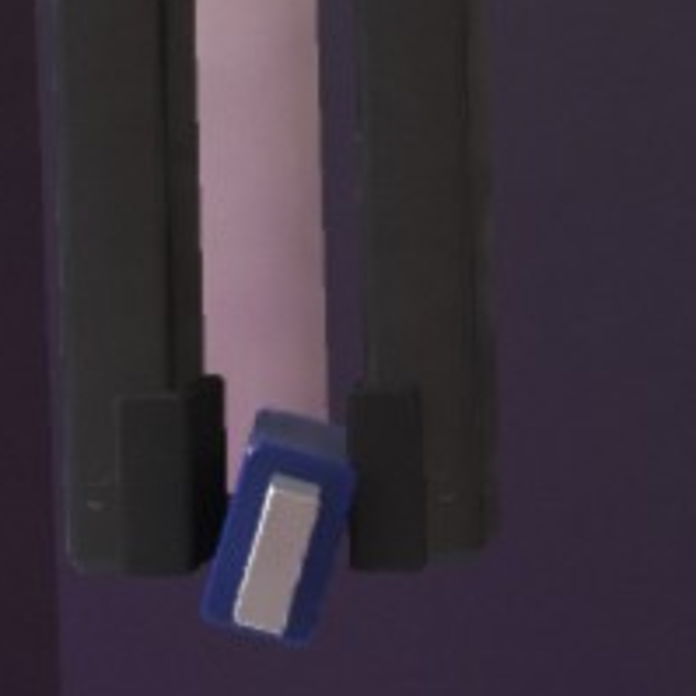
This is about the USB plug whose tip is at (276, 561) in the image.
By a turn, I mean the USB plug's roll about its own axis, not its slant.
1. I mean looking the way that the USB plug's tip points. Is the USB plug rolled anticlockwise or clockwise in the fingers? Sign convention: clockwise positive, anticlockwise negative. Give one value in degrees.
-18
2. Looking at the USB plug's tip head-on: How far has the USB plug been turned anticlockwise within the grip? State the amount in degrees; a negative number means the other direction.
-18
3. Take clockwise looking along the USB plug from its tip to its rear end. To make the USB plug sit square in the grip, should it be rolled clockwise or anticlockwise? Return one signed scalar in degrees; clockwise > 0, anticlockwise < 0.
-18
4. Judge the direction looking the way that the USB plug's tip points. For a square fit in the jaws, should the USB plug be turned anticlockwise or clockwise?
Clockwise
